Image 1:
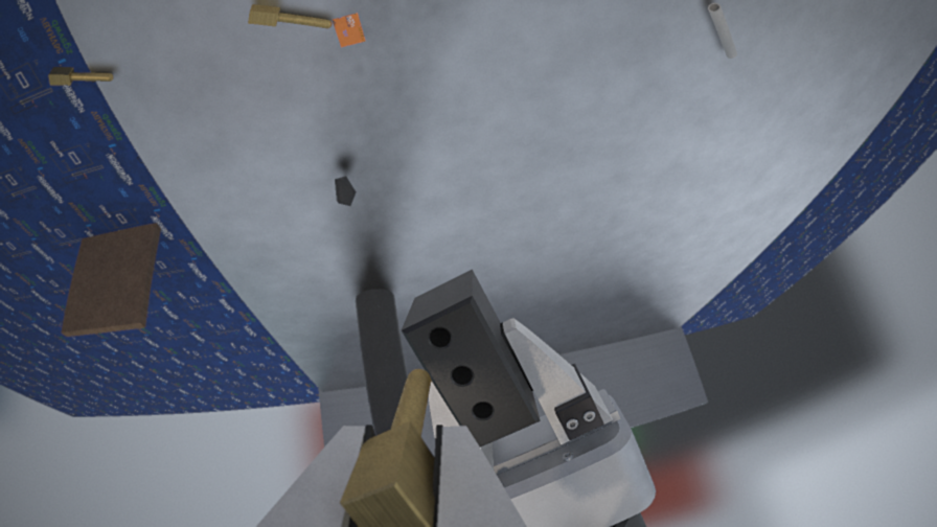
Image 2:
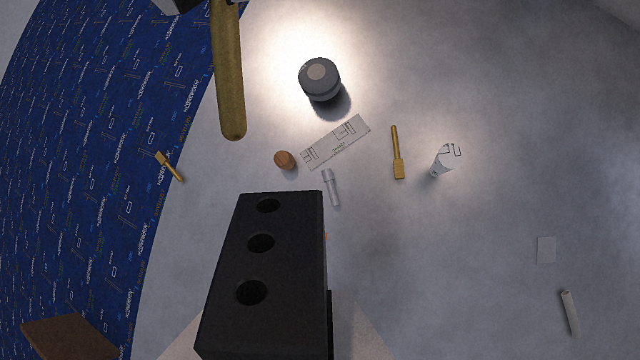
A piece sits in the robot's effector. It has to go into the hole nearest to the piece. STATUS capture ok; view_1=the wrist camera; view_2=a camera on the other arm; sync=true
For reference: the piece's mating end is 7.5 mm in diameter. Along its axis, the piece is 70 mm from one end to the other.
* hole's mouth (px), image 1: (439, 338)
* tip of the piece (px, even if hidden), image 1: (420, 376)
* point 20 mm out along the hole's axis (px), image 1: (435, 361)
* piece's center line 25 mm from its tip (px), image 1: (411, 411)
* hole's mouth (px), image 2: (268, 204)
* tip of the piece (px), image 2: (235, 140)
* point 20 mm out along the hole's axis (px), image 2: (258, 149)
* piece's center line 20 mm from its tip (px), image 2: (228, 70)
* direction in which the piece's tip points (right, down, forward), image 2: [0.01, 0.87, 0.49]
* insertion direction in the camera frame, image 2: [0.05, 0.84, 0.55]
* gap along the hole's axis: 24 mm
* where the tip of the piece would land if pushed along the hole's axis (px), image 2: (249, 206)
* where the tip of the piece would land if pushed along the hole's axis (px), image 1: (427, 347)

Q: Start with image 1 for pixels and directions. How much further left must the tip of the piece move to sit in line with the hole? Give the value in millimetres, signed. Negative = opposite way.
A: -4

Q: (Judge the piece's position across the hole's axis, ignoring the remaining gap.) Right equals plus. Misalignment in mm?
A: -4 mm

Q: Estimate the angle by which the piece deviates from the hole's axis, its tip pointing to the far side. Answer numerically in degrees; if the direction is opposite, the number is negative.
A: 5

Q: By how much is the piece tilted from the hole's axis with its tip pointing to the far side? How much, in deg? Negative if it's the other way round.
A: 5

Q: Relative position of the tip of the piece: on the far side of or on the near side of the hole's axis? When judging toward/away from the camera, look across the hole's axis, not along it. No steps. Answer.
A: far side

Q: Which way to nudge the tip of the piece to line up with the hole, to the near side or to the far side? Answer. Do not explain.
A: near side

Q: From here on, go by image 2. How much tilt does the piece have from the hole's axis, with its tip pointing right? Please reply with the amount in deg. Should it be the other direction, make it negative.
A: -4

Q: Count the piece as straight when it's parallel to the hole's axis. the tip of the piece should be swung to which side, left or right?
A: right
